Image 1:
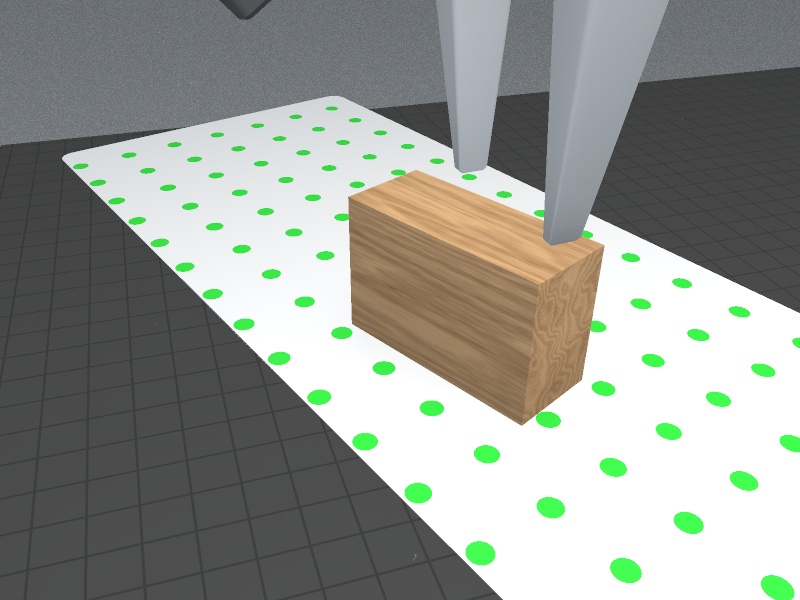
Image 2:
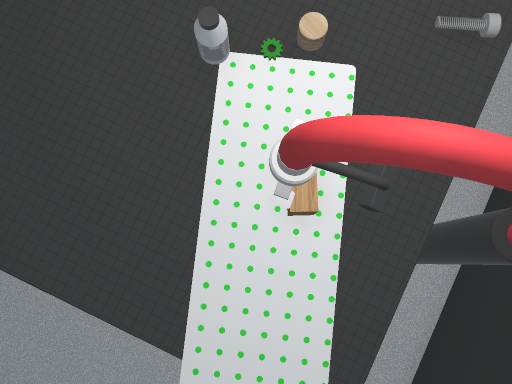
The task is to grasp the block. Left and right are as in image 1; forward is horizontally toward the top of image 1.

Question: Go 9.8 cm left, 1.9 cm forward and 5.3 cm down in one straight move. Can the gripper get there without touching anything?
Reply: No
